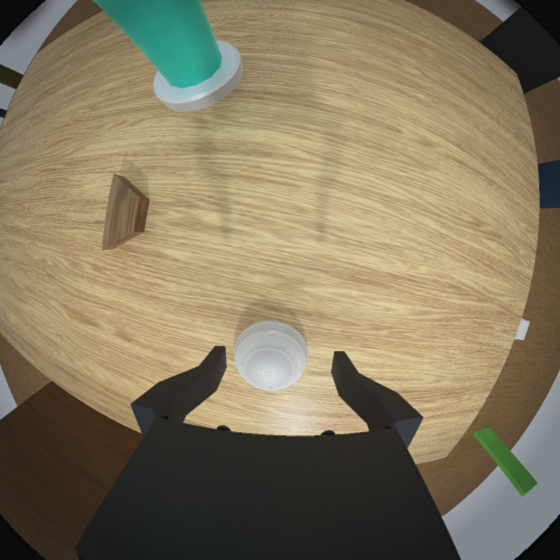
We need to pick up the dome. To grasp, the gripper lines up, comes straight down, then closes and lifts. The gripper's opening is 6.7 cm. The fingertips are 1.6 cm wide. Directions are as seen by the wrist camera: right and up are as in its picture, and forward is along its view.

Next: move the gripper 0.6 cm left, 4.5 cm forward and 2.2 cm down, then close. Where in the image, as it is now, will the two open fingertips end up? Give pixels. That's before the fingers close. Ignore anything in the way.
(233, 364) and (312, 368)

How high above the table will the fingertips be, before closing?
2.3 cm

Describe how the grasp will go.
It slips out of the fingers as they lift.
